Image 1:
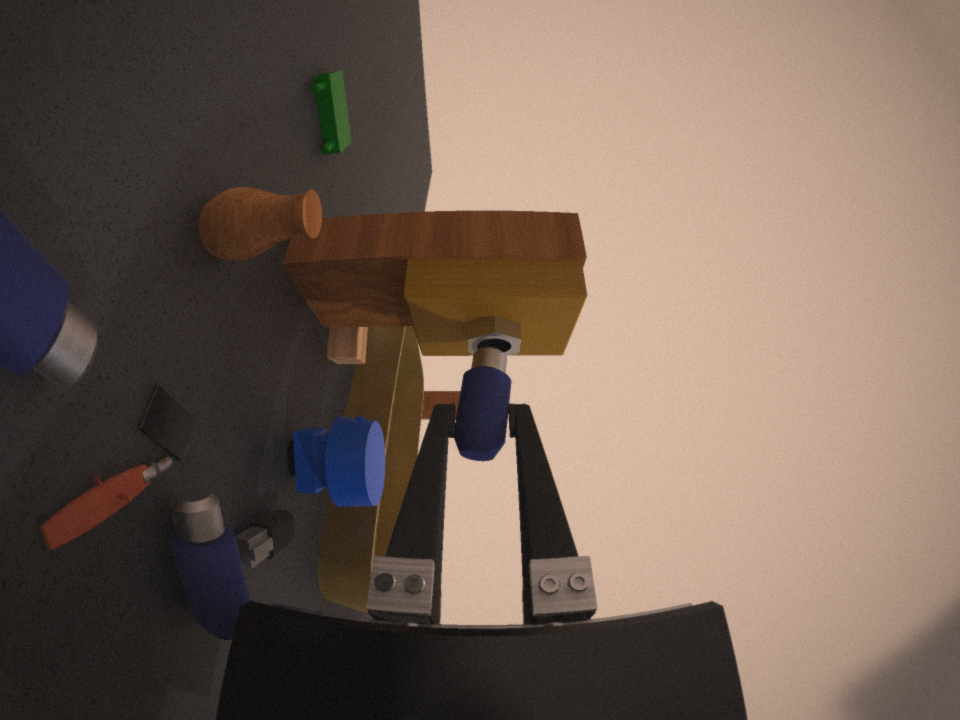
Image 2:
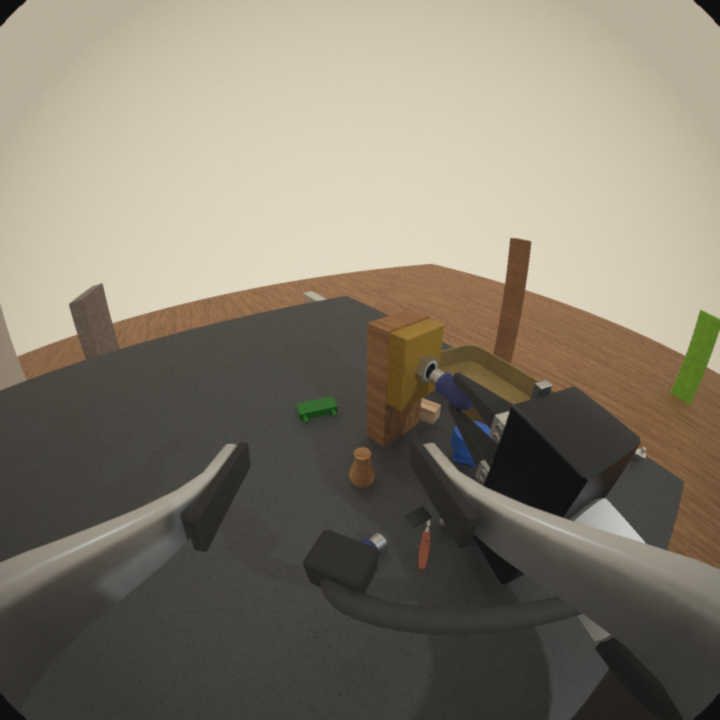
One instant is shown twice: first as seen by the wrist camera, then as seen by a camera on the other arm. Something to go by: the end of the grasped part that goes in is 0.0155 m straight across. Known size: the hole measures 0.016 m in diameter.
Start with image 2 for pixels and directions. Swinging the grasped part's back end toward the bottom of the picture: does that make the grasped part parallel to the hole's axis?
No
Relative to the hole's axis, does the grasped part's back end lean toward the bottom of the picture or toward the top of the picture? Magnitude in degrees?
Down, 10°
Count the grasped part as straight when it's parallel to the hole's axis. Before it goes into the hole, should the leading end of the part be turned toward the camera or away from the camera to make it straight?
toward
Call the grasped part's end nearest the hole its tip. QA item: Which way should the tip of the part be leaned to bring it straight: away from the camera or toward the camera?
The tip should be leaned 2° toward the camera.
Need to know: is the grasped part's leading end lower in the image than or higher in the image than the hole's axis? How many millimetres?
Lower, 2.2 mm
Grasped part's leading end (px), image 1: [490, 353]
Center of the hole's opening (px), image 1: [494, 346]
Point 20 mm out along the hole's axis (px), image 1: [494, 386]
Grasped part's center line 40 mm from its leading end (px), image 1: [479, 435]
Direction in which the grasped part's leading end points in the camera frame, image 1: [0.13, -0.84, 0.52]
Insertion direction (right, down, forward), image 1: [0.00, -0.91, 0.42]
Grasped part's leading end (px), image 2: [432, 374]
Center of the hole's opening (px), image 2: [430, 370]
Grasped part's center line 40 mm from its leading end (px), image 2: [463, 397]
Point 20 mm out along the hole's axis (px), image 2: [447, 378]
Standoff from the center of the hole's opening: 4.1 mm
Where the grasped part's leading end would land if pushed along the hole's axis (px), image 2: [429, 372]
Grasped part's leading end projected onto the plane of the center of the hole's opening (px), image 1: [490, 345]
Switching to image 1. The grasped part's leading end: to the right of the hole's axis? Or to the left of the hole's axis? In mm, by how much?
Left, 1.7 mm
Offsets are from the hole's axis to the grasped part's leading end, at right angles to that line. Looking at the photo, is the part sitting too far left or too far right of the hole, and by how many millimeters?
Too far left, 1.7 mm
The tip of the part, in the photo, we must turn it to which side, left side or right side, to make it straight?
left
